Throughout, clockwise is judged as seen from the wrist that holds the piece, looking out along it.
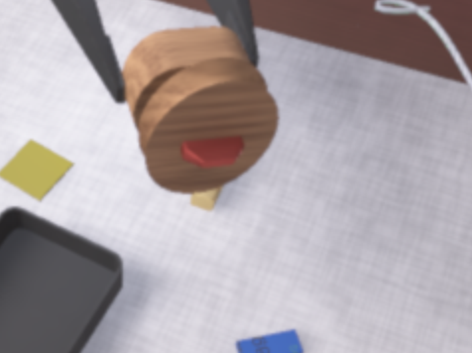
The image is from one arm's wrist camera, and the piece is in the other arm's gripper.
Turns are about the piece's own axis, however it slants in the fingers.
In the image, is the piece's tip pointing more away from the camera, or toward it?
toward
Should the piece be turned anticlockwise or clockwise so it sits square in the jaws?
clockwise
